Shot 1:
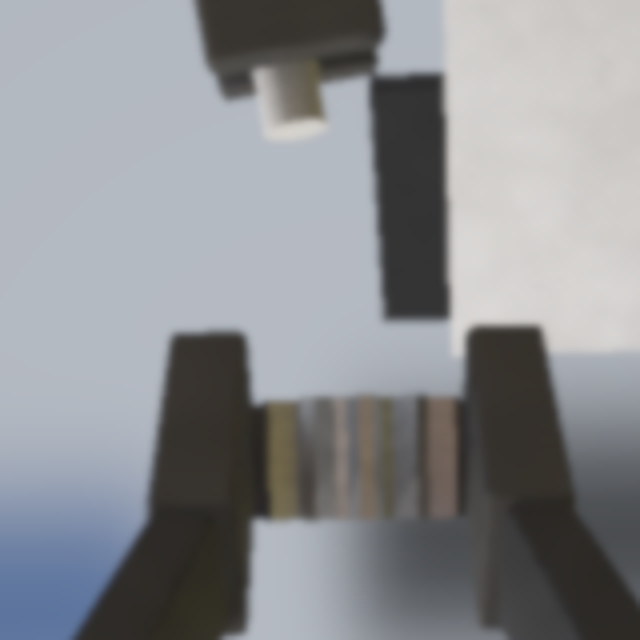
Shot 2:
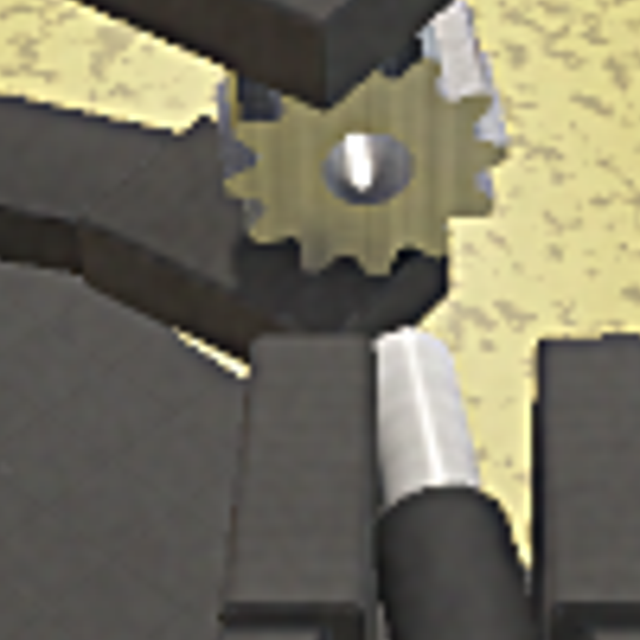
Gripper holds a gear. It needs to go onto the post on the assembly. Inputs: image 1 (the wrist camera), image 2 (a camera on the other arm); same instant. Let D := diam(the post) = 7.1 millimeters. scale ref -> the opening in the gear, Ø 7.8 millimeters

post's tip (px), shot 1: (296, 130)
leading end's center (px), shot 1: (357, 401)
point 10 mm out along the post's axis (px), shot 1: (312, 218)
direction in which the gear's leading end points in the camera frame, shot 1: [-0.02, -1.00, -0.02]
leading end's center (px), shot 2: (368, 169)
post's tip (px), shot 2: (405, 370)
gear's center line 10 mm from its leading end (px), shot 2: (355, 96)
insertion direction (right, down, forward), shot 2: [0.14, 0.65, -0.75]
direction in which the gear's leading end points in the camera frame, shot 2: [0.13, 0.76, -0.64]
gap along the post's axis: 31.2 mm
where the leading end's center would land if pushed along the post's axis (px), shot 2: (415, 385)
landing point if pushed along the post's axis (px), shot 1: (309, 129)
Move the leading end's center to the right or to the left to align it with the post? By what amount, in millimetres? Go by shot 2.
left, 0.5 mm
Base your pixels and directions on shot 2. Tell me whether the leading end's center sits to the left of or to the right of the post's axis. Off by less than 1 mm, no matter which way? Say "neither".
neither
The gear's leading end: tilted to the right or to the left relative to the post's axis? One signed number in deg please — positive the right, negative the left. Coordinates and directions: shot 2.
-2
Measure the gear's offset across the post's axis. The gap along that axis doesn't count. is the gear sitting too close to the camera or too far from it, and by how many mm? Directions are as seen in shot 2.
too far from the camera, 1.5 mm
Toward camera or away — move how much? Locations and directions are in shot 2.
1.5 mm toward the camera.
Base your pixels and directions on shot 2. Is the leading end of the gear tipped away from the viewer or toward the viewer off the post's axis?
away
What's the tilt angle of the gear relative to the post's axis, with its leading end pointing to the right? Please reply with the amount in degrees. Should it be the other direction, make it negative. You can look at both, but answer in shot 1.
9
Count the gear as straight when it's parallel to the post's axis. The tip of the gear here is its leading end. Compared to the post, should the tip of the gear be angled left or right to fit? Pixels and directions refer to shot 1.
Left.
